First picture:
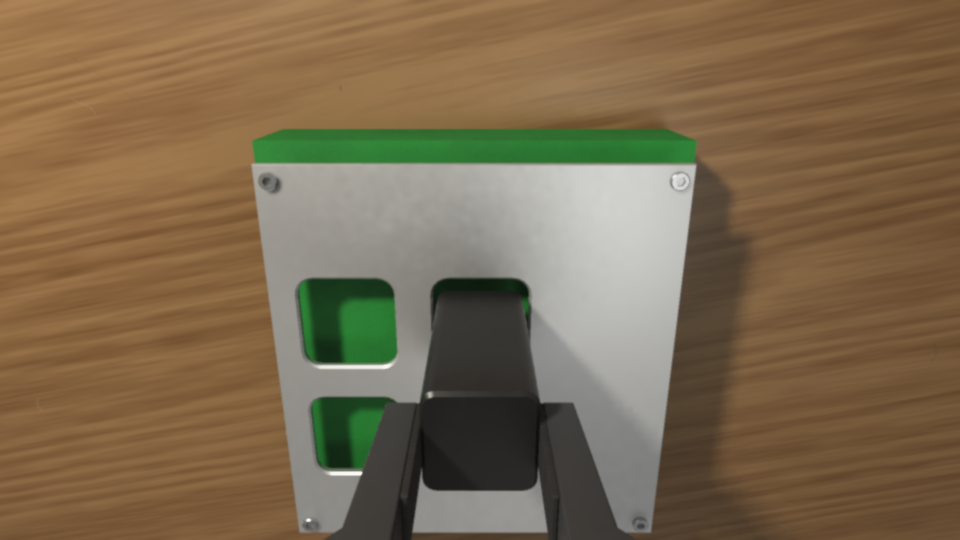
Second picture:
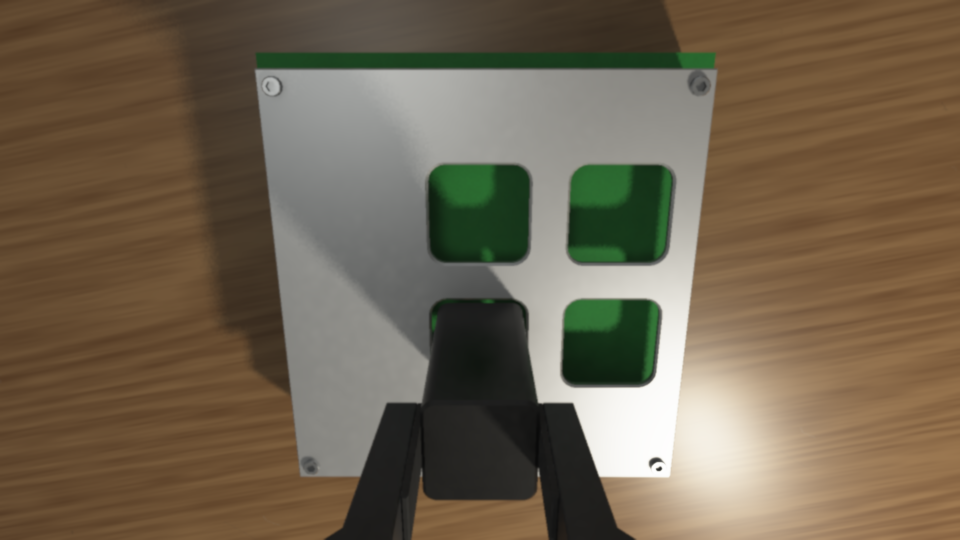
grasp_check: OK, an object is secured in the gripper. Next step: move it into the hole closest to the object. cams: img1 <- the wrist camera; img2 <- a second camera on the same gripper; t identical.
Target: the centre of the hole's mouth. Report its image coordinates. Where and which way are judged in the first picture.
(480, 324)
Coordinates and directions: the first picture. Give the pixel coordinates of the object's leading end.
(479, 328)
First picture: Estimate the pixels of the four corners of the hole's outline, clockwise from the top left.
(432, 279), (529, 279), (527, 366), (434, 366)
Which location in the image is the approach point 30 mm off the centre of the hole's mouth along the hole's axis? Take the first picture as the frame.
(481, 364)
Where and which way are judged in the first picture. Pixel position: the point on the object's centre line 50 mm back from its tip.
(479, 403)
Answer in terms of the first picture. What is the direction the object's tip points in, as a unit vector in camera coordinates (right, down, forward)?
[0.00, -0.34, 0.94]
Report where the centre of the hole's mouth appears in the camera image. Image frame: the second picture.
(479, 344)
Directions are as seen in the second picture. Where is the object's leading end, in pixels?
(479, 340)
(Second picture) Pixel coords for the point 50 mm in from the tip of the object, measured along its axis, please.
(479, 413)
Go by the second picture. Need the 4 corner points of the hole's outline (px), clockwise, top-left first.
(430, 300), (527, 300), (524, 386), (433, 386)
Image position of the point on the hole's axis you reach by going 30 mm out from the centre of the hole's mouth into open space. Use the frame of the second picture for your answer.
(478, 383)
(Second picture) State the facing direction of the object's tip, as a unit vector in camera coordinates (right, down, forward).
[0.00, -0.31, 0.95]
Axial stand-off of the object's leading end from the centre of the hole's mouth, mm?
0 mm
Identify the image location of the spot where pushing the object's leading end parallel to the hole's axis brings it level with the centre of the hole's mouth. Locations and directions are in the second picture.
(479, 340)
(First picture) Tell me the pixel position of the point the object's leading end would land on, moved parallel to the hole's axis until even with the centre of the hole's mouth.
(479, 328)
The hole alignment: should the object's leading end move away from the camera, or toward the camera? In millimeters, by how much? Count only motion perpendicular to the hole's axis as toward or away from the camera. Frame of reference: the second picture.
away, 2 mm
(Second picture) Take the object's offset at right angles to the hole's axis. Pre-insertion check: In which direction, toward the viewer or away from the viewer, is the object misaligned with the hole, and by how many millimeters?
Toward the viewer, 2 mm
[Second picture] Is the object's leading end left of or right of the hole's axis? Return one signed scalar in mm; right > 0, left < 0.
0
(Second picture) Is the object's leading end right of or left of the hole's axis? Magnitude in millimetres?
0 mm
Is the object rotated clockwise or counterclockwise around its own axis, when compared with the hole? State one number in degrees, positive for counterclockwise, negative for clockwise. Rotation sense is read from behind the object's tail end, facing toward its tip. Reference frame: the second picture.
0
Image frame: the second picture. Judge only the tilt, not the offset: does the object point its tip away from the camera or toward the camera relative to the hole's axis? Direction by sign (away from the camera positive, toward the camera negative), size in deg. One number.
0
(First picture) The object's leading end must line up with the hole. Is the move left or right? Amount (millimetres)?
0 mm
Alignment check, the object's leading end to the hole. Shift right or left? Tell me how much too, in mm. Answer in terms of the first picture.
0 mm
